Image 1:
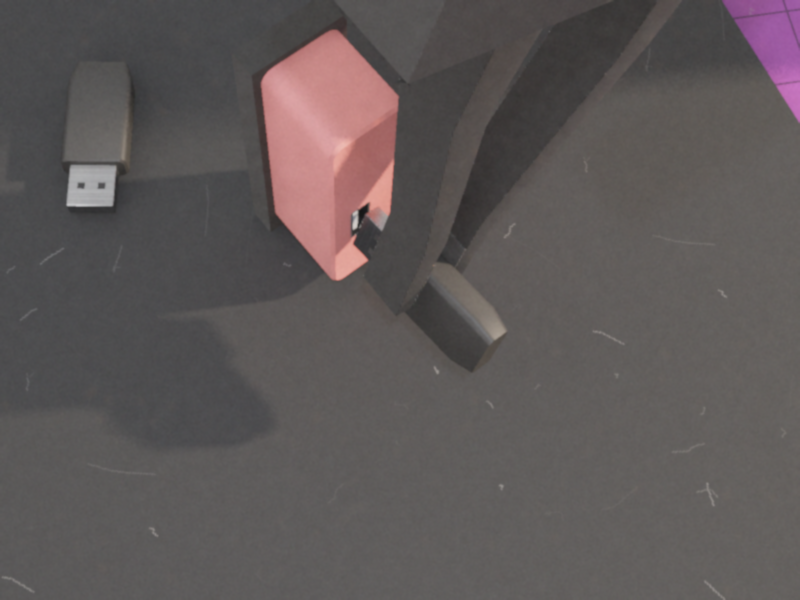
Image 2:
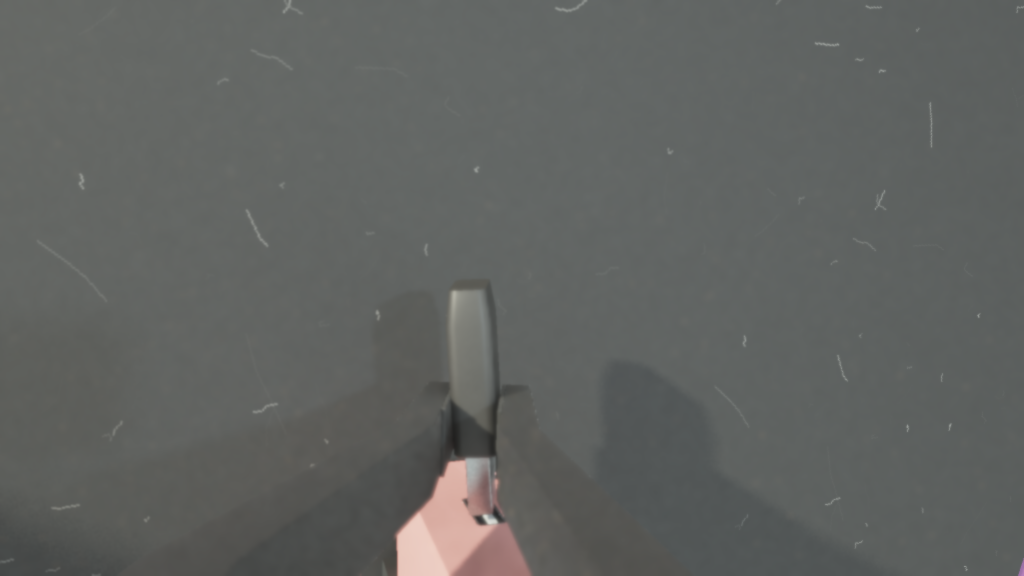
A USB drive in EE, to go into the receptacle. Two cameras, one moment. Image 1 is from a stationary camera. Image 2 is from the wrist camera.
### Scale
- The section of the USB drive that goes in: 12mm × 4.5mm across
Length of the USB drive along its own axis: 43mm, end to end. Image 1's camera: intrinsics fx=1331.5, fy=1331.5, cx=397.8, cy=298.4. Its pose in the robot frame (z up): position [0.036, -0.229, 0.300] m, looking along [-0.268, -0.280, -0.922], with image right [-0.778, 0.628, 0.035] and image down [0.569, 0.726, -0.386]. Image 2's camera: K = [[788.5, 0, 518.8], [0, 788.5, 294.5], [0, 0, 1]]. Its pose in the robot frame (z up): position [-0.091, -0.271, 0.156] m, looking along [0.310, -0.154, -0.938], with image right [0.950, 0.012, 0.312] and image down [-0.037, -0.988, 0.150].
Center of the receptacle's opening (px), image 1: (360, 219)
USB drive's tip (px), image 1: (365, 224)
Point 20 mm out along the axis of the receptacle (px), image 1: (413, 281)
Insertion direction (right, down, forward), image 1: [-0.63, -0.73, 0.28]
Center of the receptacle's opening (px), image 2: (483, 510)
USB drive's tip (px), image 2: (482, 502)
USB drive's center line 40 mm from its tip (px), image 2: (470, 298)
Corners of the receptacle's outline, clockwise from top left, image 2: (463, 499), (486, 496), (504, 522), (479, 525)
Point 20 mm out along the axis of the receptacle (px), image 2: (484, 410)
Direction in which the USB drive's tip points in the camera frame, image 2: [0.05, 0.99, 0.16]
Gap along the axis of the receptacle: 0.0017 m
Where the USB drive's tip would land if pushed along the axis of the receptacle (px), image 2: (482, 510)
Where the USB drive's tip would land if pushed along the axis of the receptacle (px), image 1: (360, 219)

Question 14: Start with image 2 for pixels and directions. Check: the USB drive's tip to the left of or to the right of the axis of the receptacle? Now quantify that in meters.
Left, 0.0001 m

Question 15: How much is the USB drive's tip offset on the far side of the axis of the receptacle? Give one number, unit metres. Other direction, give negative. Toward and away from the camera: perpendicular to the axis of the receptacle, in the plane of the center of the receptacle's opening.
0.0000

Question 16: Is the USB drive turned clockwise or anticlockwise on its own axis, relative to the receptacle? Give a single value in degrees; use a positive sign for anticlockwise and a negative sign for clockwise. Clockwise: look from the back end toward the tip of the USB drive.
-19.8
